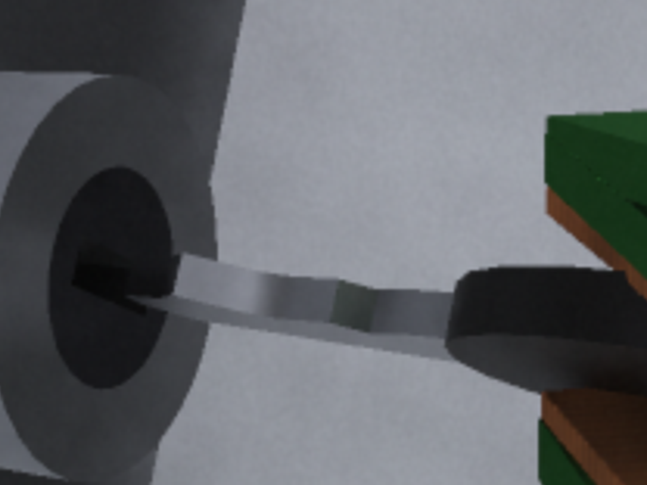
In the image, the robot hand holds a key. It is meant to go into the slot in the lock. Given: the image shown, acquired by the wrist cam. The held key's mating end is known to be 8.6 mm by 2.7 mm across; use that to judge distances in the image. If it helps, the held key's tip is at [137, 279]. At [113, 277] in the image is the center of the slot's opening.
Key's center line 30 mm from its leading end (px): [598, 350]
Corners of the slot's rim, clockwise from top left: [81, 235], [153, 270], [144, 316], [70, 285]
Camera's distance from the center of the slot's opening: 11.2 cm
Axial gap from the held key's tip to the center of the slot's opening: 2 mm
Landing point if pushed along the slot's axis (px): [112, 277]
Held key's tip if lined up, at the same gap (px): [138, 280]
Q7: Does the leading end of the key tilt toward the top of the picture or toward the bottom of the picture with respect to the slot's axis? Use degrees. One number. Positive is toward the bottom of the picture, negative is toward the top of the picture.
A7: -3
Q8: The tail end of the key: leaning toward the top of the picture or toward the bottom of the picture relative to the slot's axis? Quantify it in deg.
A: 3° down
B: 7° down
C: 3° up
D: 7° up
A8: A
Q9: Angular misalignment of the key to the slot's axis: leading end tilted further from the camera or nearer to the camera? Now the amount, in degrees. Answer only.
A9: Nearer, 4°
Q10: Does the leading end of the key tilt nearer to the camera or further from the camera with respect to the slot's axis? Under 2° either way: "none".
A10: Nearer
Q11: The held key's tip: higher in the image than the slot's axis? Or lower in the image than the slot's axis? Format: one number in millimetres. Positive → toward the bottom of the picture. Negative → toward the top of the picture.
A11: 0
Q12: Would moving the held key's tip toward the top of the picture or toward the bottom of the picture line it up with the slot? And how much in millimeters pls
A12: 0 mm
